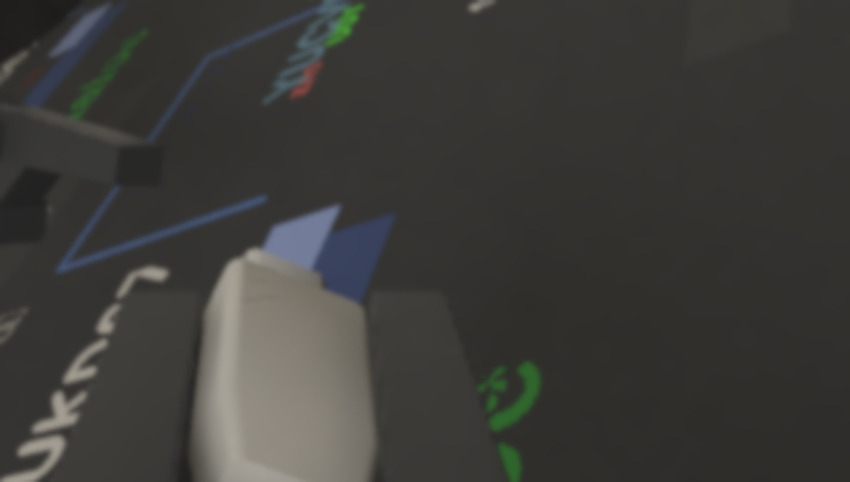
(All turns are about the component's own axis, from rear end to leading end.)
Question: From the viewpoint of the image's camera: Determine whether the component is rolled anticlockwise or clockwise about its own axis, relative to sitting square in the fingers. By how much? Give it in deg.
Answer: clockwise, 24°
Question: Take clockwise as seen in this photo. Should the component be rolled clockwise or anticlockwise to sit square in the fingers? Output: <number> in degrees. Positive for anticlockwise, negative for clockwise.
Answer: +24
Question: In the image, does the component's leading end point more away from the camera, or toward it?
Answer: away
